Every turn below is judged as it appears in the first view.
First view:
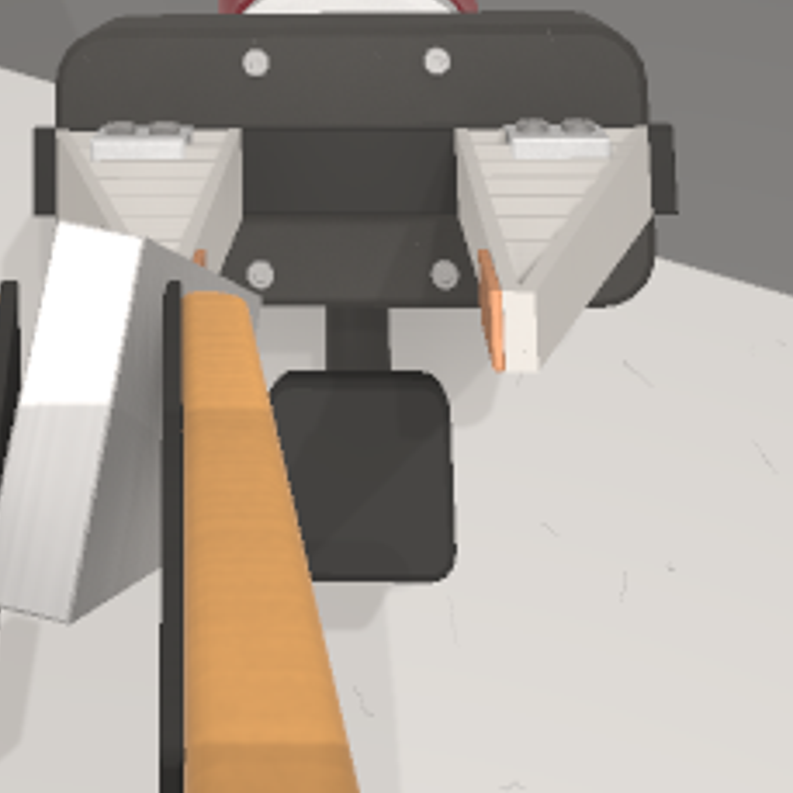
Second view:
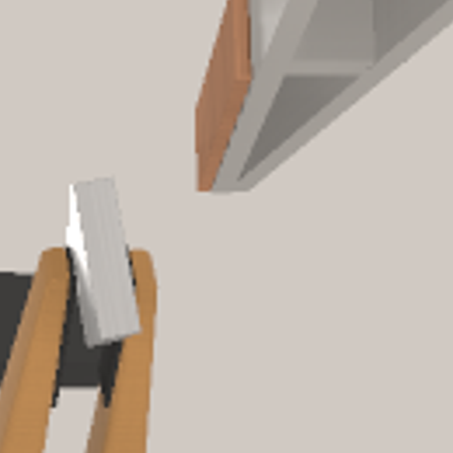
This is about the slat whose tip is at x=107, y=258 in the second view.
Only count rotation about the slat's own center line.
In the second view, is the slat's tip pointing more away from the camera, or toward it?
Toward
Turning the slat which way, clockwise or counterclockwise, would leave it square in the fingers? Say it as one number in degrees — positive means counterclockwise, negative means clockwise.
11
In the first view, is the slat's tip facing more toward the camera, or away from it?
Away
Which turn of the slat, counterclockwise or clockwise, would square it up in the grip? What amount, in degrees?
11° counterclockwise
